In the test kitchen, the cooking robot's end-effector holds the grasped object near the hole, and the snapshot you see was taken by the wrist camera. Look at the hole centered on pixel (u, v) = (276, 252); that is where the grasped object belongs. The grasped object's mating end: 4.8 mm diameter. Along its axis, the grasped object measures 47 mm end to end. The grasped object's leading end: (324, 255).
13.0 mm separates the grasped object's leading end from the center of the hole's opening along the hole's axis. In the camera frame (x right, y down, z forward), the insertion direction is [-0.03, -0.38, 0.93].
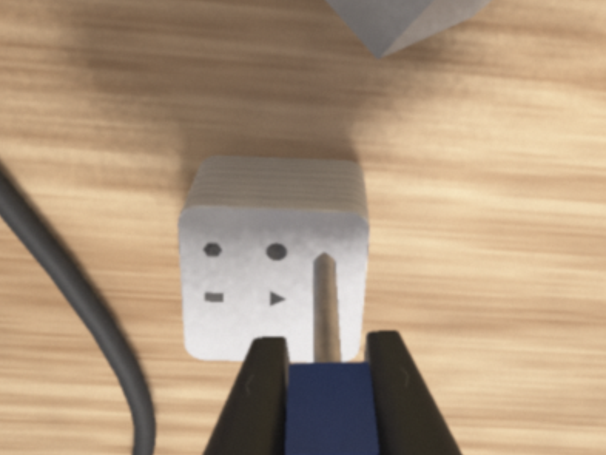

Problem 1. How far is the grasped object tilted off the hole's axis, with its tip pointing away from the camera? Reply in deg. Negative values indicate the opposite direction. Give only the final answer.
-2
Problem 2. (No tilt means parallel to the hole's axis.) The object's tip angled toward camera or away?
toward
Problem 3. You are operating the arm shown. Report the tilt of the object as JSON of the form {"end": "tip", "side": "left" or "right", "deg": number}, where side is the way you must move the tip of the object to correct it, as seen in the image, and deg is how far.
{"end": "tip", "side": "right", "deg": 2}
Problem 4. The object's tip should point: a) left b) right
b
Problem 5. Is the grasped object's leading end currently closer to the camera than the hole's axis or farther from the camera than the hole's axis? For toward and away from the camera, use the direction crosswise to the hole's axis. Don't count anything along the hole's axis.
closer
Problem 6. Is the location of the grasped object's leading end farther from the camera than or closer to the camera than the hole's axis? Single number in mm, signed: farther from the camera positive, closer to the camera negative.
-10.0
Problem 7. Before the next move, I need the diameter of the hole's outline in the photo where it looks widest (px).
22 px
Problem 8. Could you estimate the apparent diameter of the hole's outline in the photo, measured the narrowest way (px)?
17 px
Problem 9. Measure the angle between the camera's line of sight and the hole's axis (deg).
38 degrees
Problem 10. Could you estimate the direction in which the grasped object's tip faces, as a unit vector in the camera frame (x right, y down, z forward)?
[-0.06, -0.41, 0.91]
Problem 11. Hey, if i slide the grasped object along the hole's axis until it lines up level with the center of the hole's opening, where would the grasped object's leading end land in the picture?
(324, 218)
